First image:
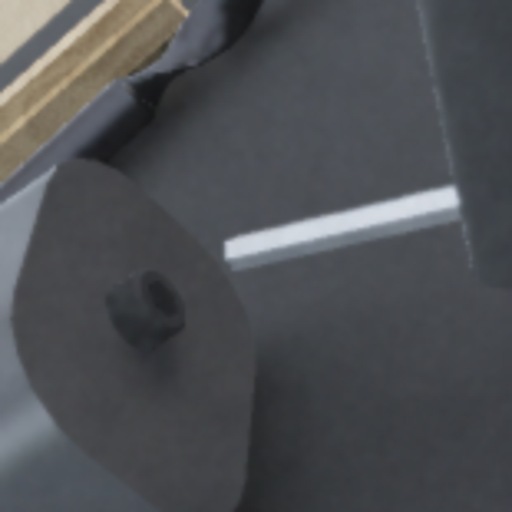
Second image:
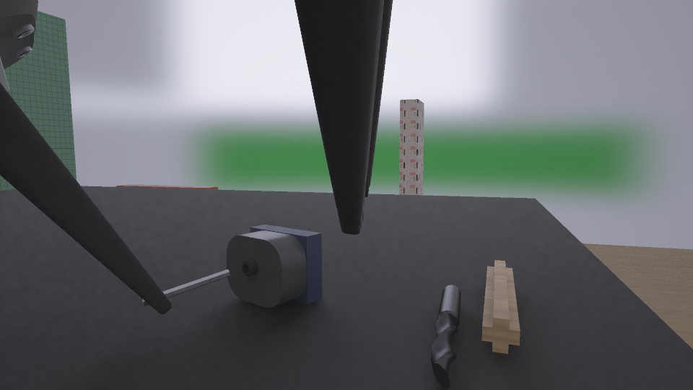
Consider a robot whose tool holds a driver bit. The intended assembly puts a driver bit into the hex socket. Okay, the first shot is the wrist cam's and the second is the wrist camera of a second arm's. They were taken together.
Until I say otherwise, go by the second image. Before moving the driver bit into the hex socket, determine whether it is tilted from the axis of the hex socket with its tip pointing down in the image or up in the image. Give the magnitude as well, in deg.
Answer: 4° up
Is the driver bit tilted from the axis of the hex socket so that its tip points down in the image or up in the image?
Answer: up
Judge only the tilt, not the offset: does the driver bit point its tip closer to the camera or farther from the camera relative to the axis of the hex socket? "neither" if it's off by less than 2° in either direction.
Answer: closer
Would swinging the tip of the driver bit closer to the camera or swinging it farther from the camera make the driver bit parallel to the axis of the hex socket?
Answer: farther
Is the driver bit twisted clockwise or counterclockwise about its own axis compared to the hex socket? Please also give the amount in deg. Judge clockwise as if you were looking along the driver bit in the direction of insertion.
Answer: Unclear from this view: probably between 12° clockwise and 17° counterclockwise. A closer look or another angle would help.
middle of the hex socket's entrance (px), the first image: (163, 298)
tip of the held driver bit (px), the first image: (233, 254)
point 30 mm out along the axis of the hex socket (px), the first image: (435, 125)
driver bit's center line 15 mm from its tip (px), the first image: (382, 219)
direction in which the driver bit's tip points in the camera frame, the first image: [-0.88, 0.21, 0.42]
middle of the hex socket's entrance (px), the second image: (246, 268)
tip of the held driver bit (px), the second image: (229, 272)
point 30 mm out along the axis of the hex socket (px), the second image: (179, 286)
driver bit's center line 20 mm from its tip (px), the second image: (178, 290)
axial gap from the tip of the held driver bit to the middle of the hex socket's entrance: 8 mm
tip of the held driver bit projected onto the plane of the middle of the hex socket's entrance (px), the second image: (245, 268)
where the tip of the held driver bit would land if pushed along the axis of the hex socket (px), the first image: (161, 300)
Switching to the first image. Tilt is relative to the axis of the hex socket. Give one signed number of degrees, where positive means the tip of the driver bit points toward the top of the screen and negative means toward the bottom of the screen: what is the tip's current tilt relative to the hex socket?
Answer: 16
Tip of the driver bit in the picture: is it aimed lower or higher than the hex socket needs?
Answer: higher
